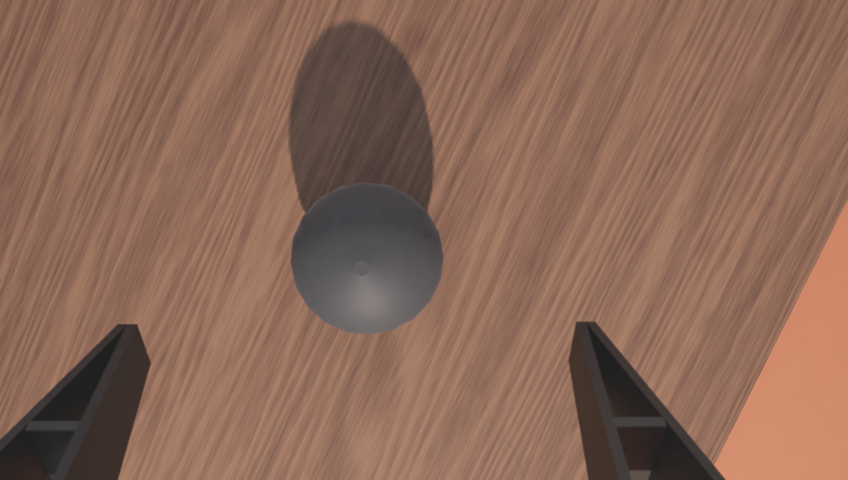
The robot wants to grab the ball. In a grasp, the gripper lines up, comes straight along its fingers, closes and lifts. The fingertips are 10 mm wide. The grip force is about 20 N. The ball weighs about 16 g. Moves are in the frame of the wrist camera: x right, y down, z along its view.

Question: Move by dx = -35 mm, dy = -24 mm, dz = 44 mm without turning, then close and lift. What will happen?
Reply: A finger hits the ball on the way in.

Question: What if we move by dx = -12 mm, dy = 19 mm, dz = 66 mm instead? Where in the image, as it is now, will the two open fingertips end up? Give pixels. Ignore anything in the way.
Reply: (192, 380) and (475, 379)

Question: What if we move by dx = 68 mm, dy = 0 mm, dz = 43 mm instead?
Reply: (513, 317) and (832, 316)
